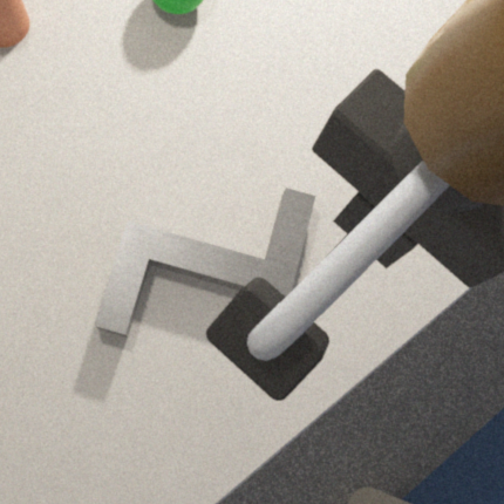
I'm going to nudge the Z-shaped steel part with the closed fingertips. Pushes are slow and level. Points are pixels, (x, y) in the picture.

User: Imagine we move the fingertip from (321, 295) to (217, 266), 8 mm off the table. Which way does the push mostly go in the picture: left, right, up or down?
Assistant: left

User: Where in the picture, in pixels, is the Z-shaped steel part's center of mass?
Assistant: (207, 262)

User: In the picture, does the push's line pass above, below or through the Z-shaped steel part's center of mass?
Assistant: Through it

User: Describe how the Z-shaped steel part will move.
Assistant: It slides along with almost no turn.
